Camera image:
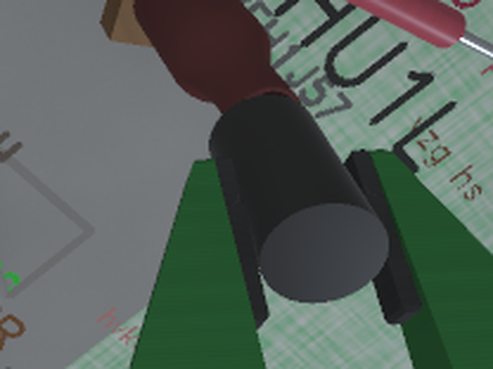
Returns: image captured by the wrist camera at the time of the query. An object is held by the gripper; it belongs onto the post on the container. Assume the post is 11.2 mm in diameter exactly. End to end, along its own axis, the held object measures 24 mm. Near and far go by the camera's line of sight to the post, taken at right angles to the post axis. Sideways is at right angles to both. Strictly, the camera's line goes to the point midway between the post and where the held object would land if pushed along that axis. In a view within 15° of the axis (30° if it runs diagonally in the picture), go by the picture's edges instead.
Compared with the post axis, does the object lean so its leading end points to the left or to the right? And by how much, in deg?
5° right
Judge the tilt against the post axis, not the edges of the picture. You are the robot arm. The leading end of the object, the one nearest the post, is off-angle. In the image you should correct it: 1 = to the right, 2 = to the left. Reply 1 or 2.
2
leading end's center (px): (261, 139)
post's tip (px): (267, 117)
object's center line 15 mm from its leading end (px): (298, 207)
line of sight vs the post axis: 41°
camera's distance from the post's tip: 14.7 cm
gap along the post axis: 5.2 mm
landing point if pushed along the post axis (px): (247, 119)
